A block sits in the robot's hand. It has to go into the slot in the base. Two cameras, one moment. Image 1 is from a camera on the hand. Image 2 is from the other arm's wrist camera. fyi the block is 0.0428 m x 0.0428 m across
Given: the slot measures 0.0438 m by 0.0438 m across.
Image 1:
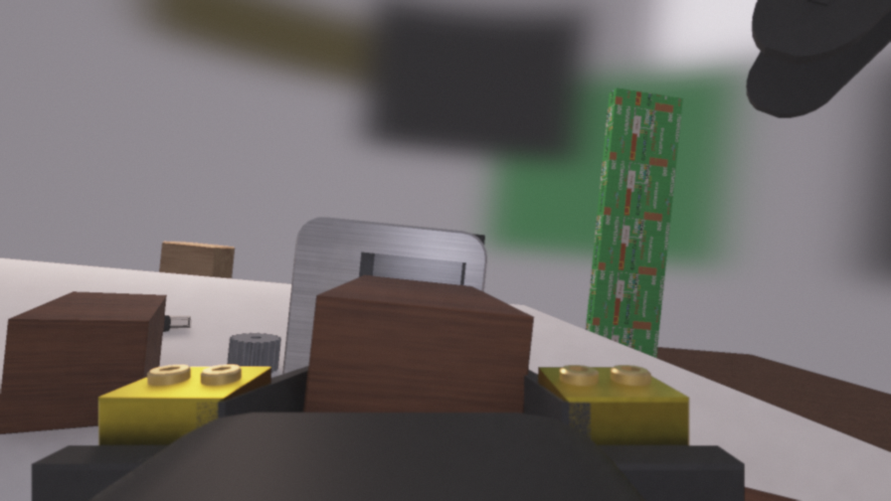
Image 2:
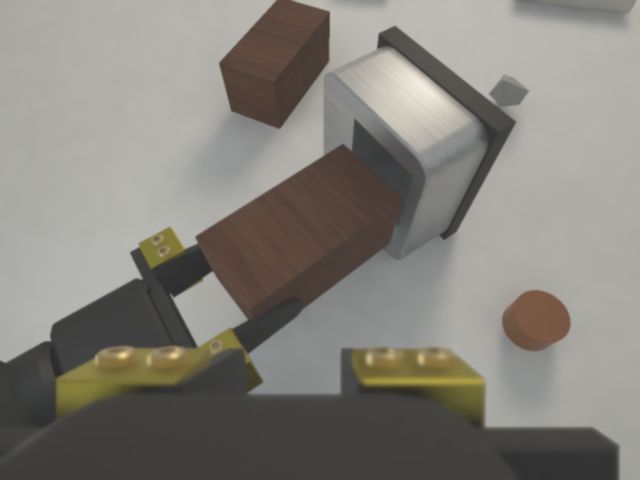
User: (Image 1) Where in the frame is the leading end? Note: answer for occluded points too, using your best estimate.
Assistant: (413, 334)

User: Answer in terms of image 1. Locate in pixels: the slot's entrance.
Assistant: (408, 309)

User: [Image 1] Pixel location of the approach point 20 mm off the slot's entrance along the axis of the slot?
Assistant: (403, 316)

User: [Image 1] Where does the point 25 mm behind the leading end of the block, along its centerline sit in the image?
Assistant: (413, 348)

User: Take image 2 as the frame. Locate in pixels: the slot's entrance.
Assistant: (377, 174)

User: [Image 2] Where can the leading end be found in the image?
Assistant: (368, 195)

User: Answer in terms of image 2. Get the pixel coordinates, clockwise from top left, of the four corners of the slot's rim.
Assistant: (354, 117), (412, 176), (397, 226), (349, 173)

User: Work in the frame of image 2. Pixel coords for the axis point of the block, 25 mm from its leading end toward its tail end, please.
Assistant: (331, 221)

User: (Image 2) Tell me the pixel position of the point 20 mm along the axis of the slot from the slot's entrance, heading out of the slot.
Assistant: (345, 192)

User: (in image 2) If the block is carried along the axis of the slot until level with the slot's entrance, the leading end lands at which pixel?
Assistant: (379, 189)

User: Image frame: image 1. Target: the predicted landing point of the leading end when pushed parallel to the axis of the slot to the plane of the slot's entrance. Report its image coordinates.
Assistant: (414, 330)

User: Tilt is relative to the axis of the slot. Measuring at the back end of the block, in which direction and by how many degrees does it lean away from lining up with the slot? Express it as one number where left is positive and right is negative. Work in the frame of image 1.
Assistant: -4.5°

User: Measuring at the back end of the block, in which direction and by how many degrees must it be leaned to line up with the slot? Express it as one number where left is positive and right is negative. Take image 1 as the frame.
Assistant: +4.5°

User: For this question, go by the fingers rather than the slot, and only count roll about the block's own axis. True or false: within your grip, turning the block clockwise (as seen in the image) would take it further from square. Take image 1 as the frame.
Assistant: True

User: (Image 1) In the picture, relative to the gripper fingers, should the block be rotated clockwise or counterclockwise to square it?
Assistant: It should be rotated counterclockwise.

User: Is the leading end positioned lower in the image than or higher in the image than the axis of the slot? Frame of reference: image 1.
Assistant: lower

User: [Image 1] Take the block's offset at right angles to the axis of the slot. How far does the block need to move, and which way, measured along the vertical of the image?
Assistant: 8.8 mm toward the top

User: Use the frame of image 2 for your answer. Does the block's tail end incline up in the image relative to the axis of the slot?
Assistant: no

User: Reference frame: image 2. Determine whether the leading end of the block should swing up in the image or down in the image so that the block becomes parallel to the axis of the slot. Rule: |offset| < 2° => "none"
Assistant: down

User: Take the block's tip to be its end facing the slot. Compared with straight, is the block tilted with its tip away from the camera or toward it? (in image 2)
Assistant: It's tilted with its tip away from the camera.

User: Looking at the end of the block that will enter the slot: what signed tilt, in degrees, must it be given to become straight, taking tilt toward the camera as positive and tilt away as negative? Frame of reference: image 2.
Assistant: 2.3°
